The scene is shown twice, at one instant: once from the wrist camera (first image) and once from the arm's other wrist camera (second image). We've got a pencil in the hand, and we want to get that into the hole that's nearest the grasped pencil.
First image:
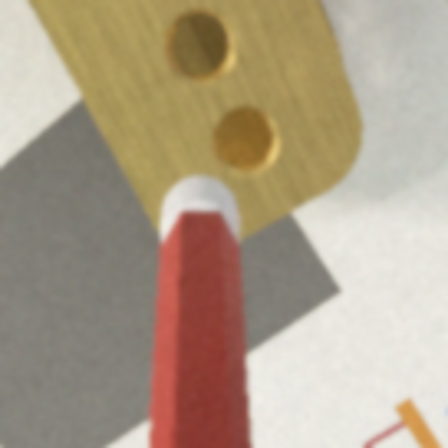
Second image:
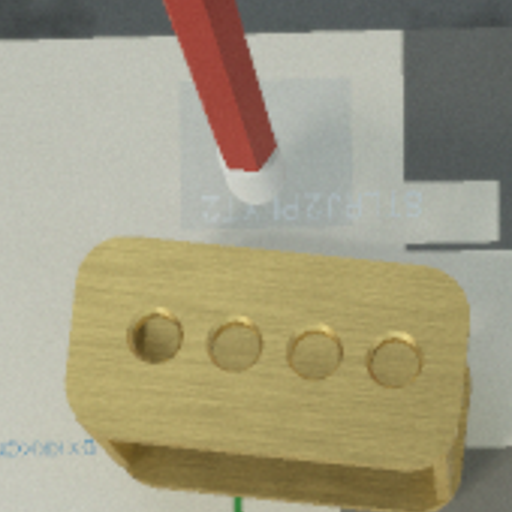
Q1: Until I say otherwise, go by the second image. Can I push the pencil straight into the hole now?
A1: Yes. It's lined up and straight, so push it straight in.
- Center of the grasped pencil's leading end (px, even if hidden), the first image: (200, 213)
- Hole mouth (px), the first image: (200, 48)
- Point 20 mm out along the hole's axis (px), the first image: (200, 83)
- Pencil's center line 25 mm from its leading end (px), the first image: (200, 301)
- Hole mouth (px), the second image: (314, 351)
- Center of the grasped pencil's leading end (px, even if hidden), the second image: (257, 177)
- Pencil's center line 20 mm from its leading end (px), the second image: (233, 106)
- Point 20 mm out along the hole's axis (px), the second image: (301, 313)
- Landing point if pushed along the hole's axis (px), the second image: (314, 352)
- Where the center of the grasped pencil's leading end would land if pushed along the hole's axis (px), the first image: (200, 49)
